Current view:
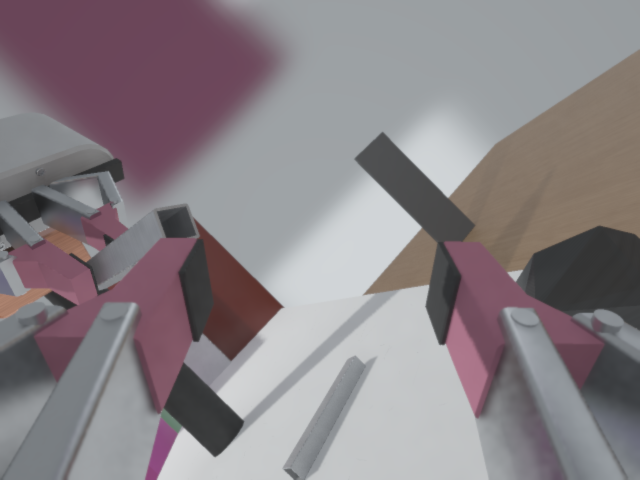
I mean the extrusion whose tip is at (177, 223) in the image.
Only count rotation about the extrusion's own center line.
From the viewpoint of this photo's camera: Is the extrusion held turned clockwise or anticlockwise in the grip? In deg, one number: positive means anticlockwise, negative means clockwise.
-18
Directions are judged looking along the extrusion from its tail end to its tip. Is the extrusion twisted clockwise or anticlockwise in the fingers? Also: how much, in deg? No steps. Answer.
anticlockwise, 18 deg
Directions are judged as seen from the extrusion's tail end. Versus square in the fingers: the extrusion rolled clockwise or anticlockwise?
anticlockwise
